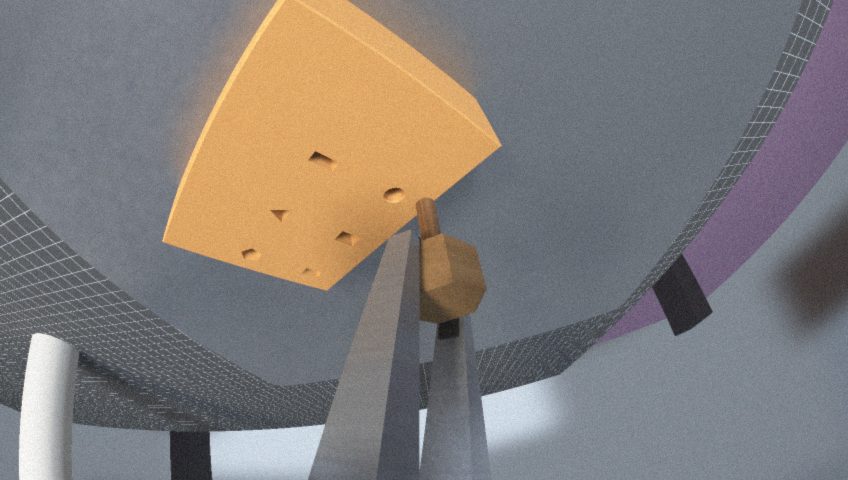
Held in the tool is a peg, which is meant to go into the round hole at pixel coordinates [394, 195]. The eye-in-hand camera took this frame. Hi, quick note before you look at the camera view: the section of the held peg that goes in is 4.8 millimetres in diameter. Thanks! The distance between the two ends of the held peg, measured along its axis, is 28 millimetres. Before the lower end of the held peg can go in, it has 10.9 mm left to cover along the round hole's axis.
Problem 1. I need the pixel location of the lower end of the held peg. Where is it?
(425, 204)
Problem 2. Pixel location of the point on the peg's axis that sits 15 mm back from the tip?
(434, 252)
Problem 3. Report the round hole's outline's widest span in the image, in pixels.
19
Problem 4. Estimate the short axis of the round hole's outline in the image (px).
13
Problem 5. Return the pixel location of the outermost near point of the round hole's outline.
(392, 189)
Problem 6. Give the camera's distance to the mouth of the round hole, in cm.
10.2 cm
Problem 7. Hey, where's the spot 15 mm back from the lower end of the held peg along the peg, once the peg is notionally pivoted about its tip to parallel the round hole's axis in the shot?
(438, 254)
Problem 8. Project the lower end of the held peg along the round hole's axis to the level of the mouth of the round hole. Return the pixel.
(417, 174)
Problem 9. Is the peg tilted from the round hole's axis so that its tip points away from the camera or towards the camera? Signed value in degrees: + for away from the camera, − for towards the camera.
3
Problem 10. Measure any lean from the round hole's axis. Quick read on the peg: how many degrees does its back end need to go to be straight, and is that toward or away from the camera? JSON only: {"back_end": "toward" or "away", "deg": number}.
{"back_end": "away", "deg": 3}
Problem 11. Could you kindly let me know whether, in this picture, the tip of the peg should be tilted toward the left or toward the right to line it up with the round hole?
The tip should be tilted toward the left.
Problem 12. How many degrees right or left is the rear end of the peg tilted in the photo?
3° left.
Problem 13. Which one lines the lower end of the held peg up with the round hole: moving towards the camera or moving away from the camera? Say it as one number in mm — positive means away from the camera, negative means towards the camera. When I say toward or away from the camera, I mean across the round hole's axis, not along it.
6.0
